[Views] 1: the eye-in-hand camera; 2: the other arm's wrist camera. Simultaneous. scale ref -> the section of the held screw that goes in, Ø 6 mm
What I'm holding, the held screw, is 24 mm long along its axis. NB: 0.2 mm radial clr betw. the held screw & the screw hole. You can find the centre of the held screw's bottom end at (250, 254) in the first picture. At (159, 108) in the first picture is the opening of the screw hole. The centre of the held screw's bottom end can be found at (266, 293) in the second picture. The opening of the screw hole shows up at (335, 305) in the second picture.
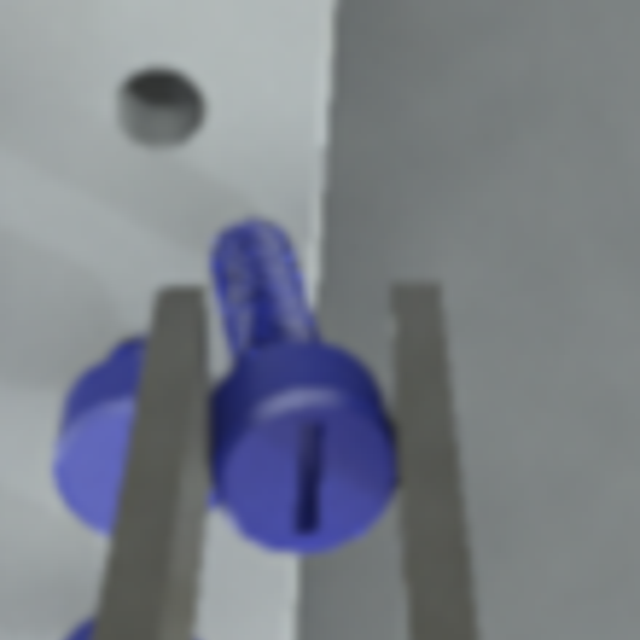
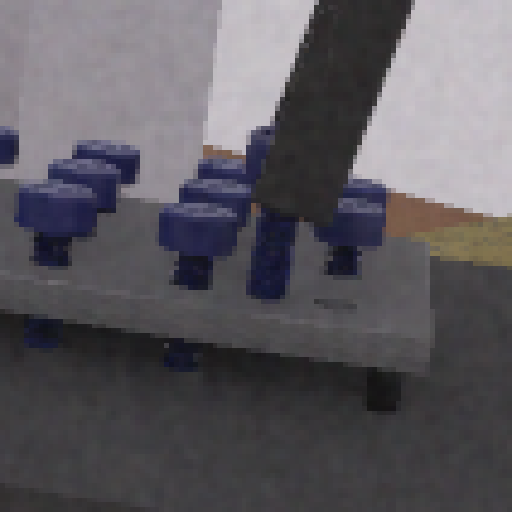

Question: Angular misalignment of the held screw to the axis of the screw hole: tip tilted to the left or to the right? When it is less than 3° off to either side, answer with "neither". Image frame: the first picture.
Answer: left

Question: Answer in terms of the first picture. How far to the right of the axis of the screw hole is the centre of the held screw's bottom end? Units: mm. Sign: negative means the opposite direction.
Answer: 7

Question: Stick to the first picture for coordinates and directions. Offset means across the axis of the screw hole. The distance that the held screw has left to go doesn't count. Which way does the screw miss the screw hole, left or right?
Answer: right

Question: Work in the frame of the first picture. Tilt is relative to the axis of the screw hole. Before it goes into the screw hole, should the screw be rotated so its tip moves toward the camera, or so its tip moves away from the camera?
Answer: It should be rotated so its tip moves toward the camera.

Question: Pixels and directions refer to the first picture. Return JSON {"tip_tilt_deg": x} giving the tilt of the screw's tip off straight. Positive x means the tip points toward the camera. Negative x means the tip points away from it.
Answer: {"tip_tilt_deg": -2}

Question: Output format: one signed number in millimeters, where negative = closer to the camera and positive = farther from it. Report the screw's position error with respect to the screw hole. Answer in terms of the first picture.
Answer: 10

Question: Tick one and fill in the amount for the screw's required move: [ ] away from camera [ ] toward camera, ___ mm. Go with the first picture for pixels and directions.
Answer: Toward camera, 10 mm

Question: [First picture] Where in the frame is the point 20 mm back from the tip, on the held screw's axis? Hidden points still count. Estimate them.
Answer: (299, 440)

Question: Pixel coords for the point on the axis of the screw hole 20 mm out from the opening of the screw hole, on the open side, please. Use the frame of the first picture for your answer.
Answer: (139, 283)

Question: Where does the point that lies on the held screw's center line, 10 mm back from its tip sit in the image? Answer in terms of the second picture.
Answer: (276, 228)

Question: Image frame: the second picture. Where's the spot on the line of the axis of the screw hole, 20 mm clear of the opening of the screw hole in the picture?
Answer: (354, 170)

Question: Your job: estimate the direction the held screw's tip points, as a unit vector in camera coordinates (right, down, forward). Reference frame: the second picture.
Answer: [-0.15, 0.94, 0.29]

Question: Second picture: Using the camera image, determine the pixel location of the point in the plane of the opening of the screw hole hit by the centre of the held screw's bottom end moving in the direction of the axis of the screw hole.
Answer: (264, 306)

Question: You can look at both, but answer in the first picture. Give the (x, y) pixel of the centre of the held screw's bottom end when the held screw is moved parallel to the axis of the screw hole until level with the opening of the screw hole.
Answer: (251, 239)
